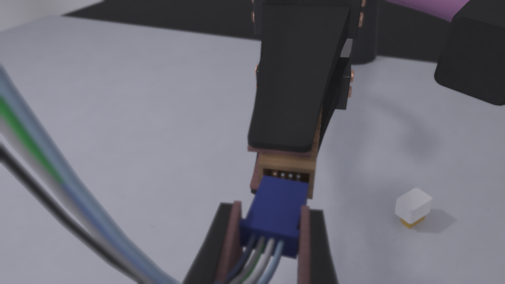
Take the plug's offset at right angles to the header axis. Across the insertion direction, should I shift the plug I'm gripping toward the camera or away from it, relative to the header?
I should shift it away from the camera.

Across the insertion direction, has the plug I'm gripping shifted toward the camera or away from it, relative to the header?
It has shifted toward the camera.

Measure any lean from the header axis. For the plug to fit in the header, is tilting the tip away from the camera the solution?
Yes

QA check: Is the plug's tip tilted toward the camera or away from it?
The tip is tilted 3° toward the camera.

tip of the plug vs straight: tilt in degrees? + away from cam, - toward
-3°

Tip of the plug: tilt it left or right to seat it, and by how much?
Left by 5°

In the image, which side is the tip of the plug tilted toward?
Right
